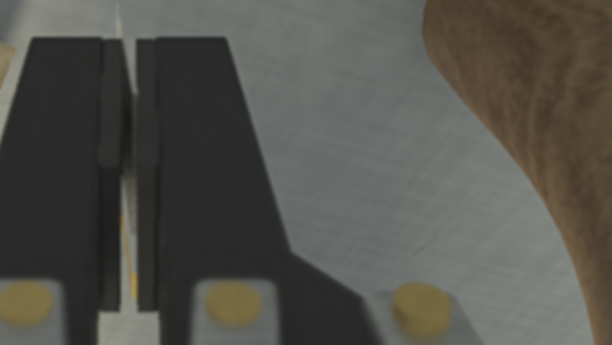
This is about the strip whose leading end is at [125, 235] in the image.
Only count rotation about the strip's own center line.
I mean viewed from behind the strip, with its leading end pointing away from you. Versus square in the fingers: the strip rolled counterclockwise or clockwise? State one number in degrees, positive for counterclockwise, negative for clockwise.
5

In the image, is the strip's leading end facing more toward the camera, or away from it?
Away
